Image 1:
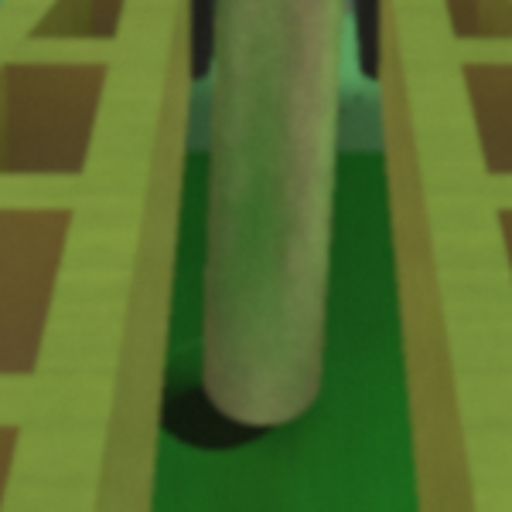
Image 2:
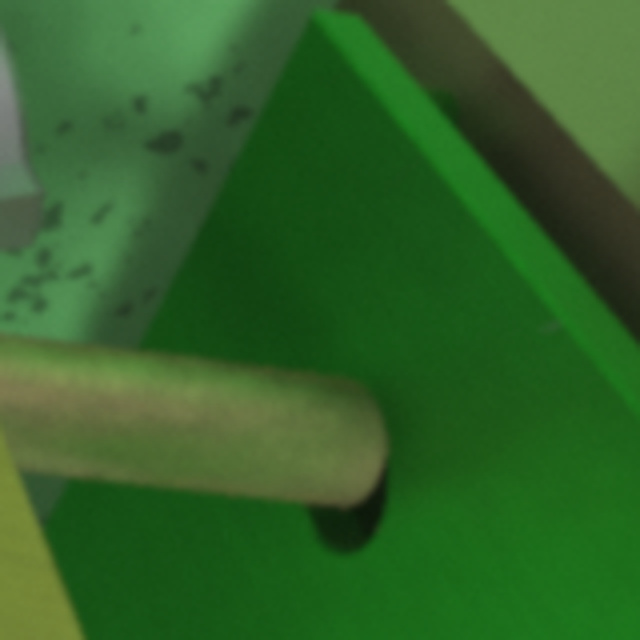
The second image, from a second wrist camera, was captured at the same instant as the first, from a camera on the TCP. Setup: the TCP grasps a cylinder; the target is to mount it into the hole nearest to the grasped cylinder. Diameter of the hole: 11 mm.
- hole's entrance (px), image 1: [218, 391]
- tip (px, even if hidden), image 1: [261, 386]
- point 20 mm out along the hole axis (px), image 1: [214, 207]
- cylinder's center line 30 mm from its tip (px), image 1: [275, 102]
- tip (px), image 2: [355, 443]
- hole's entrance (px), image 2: [340, 478]
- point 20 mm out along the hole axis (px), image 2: [128, 463]
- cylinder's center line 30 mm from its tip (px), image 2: [35, 404]
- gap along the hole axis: 0.3 mm
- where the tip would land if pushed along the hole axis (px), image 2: [358, 443]
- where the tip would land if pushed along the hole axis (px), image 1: [261, 389]
